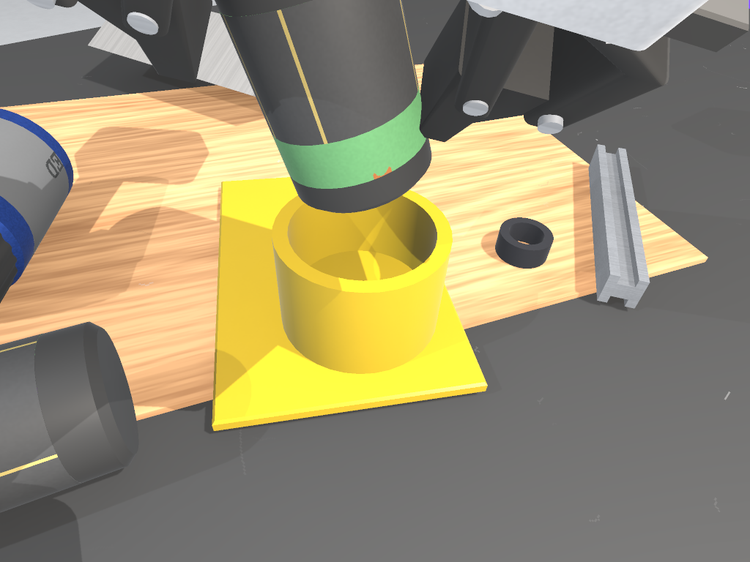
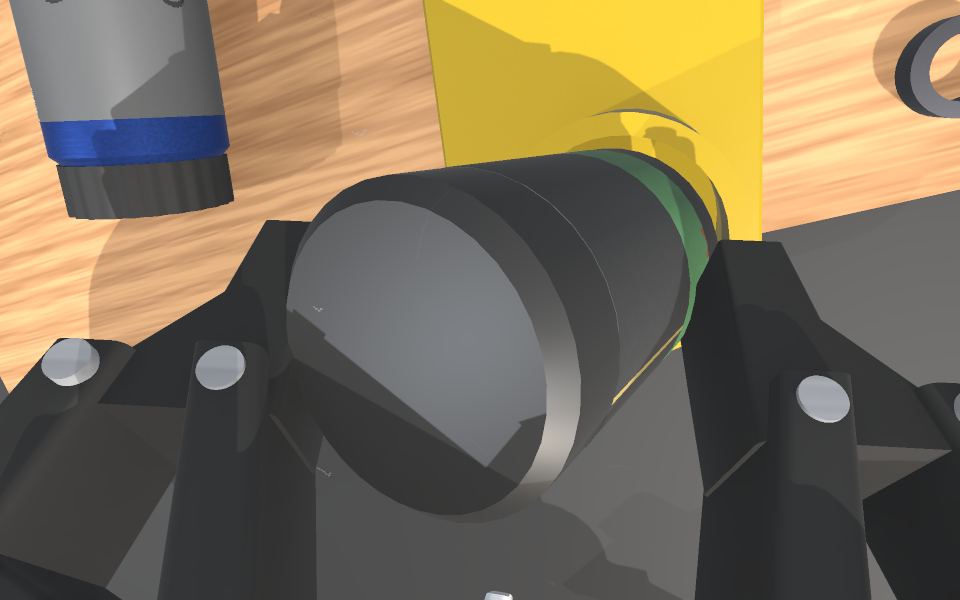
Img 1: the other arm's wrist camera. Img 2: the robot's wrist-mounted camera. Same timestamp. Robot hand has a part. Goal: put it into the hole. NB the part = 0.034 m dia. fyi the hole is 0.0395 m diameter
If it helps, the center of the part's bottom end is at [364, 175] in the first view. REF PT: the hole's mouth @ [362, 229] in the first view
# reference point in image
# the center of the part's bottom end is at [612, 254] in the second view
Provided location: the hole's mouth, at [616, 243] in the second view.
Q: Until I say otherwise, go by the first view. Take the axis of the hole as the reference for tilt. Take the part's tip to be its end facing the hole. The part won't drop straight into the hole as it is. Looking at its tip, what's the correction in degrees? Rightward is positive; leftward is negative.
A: -17°
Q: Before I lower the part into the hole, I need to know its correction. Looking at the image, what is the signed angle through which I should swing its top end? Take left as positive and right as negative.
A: -17°
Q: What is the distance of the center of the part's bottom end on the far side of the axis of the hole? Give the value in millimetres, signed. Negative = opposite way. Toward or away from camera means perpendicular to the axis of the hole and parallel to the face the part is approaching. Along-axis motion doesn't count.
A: 1.7
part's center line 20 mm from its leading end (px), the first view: [341, 98]
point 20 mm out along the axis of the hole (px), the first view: [365, 162]
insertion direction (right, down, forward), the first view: [-0.05, 0.72, 0.69]
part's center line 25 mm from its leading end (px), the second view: [544, 289]
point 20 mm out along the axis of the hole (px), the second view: [609, 271]
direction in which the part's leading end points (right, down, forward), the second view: [0.53, -0.25, 0.81]
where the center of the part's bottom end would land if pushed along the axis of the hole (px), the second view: [617, 234]
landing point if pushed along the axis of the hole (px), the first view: [362, 225]
